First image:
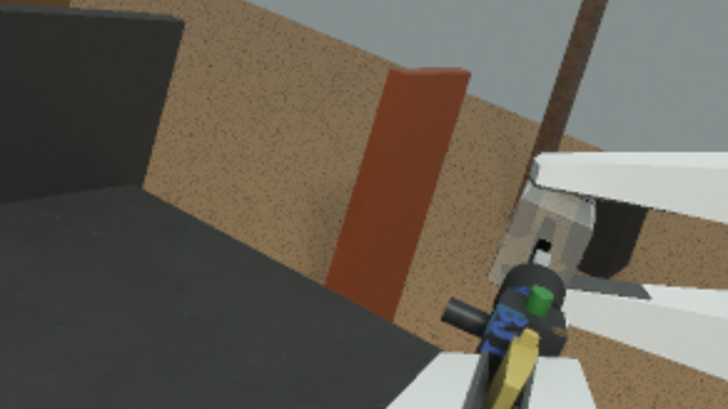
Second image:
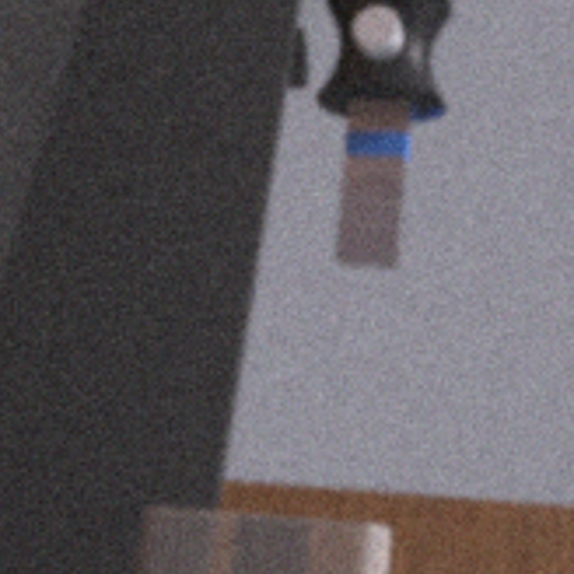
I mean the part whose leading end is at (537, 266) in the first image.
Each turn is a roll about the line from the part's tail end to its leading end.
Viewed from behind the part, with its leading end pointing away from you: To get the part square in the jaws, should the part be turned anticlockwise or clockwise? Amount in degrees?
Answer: anticlockwise, 23°

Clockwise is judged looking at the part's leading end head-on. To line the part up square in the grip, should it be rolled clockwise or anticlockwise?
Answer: clockwise

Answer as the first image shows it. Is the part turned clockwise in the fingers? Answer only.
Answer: yes

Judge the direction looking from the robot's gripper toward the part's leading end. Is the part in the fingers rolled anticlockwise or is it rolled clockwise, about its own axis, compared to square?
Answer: clockwise
